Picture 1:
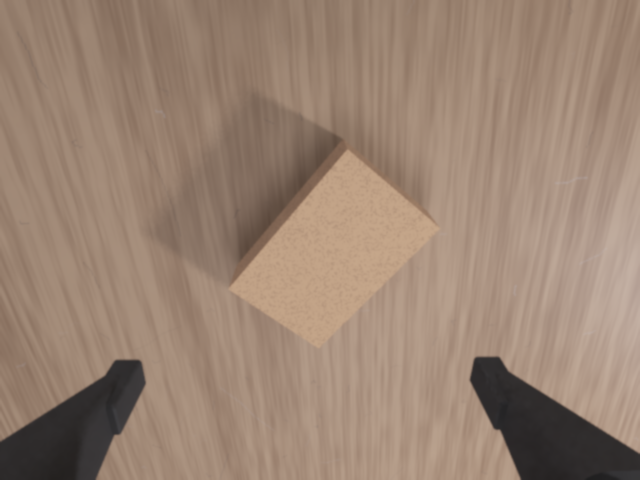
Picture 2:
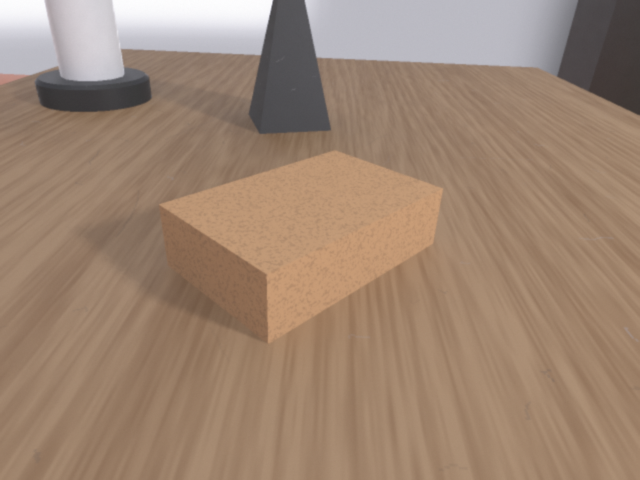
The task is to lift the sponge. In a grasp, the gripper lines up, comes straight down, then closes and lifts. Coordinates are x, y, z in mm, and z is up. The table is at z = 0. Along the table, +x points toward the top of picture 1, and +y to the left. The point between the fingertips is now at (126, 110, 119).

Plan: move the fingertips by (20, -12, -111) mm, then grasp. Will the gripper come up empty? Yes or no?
Yes

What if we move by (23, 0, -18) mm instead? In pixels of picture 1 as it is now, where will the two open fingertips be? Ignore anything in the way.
(152, 273) and (462, 272)

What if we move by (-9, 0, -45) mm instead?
(188, 311) and (428, 309)

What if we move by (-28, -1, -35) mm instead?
(192, 365) and (432, 363)

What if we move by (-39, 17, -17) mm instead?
(133, 423) and (395, 420)

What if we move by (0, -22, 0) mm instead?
(219, 370) and (543, 367)

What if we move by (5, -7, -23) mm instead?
(187, 312) and (469, 311)

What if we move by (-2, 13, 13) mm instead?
(79, 412) and (441, 408)

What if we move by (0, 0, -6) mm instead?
(151, 358) and (463, 355)
